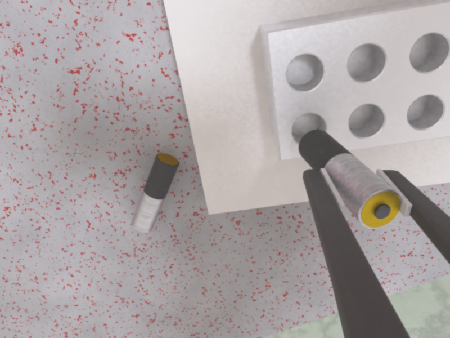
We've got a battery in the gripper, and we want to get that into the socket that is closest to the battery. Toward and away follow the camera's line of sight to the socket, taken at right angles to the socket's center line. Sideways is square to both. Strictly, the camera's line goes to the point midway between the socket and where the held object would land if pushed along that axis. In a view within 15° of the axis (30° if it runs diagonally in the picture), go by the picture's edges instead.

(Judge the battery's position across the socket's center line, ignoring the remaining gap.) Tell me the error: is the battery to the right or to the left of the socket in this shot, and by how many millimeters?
To the left, 1.3 millimeters
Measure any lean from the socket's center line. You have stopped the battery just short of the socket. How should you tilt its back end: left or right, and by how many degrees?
Left, 8°
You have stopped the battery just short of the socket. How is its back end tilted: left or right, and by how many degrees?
Right, 8°
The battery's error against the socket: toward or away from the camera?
Away
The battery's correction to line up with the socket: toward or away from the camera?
Toward
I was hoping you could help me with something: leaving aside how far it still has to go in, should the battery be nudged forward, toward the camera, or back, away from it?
forward
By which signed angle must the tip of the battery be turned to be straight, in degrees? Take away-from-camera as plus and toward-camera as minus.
+8°
